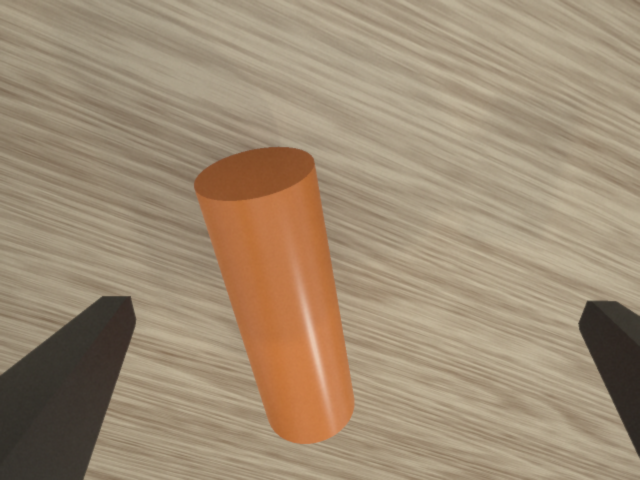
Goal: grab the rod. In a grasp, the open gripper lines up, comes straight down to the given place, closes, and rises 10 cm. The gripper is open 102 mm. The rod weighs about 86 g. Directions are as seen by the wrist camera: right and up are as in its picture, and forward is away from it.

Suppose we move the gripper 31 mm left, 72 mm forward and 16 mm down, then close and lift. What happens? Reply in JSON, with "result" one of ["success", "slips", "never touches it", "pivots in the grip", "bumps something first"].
{"result": "success"}

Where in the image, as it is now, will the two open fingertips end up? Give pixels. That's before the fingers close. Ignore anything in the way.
(123, 324) and (396, 327)

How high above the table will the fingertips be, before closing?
8 mm

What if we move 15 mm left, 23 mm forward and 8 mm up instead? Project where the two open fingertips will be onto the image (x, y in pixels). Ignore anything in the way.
(110, 266) and (483, 270)

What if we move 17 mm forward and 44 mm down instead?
(158, 467) and (547, 470)
